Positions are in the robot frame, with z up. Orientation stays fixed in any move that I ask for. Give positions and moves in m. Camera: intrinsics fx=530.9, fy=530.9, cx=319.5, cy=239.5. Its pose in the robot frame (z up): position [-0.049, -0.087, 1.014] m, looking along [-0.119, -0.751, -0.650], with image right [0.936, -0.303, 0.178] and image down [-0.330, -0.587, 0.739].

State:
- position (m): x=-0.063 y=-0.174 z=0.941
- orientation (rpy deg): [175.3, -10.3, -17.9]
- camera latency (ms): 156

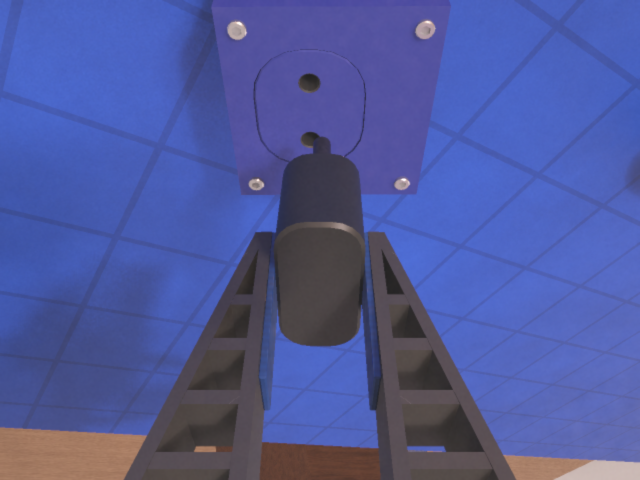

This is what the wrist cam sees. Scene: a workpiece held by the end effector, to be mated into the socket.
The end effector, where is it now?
x=-0.063 y=-0.174 z=0.941
